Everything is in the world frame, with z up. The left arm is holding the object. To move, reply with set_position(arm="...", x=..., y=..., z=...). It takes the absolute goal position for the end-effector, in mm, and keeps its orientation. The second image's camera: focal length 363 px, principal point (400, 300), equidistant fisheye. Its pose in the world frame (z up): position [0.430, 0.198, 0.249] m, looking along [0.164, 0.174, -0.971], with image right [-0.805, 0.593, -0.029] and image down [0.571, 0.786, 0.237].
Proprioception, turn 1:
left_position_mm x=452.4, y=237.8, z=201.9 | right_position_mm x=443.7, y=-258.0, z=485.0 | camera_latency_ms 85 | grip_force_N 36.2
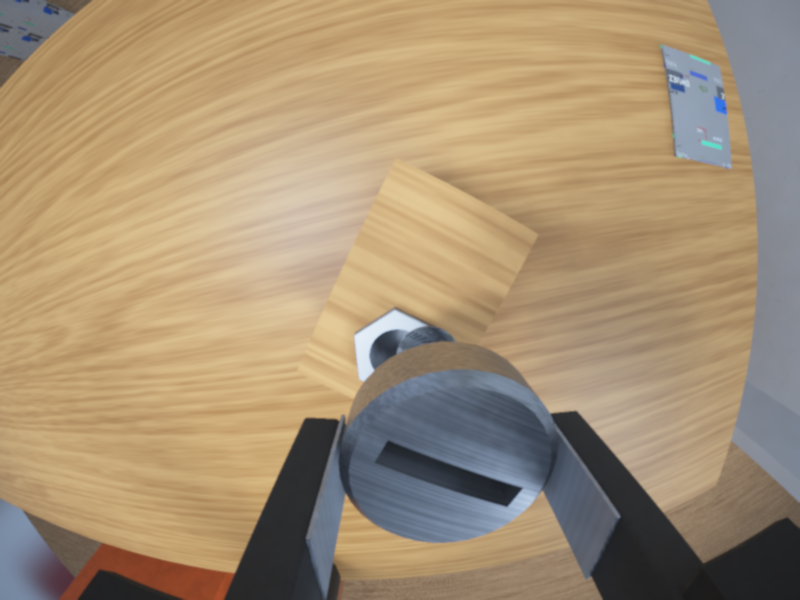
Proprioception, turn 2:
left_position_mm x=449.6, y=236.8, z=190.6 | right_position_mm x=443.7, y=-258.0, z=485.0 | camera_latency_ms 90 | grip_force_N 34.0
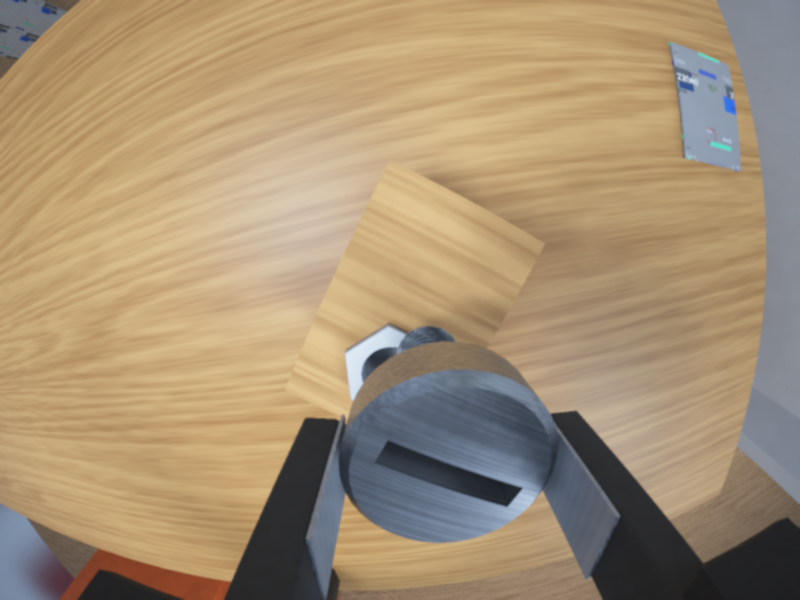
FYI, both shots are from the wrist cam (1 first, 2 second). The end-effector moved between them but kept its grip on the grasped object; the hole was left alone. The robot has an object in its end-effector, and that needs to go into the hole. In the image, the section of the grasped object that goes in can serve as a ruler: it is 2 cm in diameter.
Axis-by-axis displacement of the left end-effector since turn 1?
x=-2.8, y=-1.0, z=-11.3
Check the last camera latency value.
90 ms
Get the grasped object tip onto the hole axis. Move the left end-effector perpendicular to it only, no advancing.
set_position(arm="left", x=465.5, y=238.8, z=190.6)
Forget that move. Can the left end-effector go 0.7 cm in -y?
set_position(arm="left", x=449.6, y=229.8, z=190.6)
